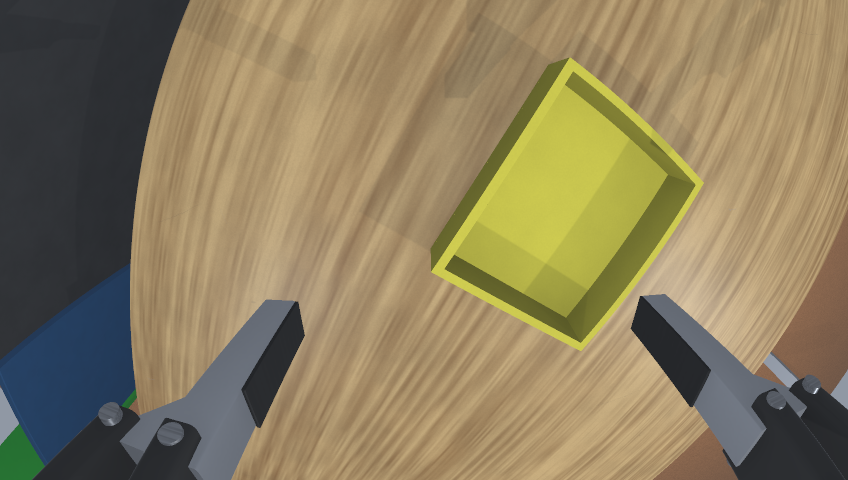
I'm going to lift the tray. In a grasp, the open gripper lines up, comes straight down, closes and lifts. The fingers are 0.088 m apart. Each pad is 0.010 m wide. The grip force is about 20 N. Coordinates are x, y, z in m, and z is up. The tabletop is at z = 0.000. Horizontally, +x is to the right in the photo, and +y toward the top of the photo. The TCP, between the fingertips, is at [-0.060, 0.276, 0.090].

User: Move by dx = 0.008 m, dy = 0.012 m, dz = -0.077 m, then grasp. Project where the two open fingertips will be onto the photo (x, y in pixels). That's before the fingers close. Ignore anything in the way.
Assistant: [373, 197] and [570, 198]

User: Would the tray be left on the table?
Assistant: No.
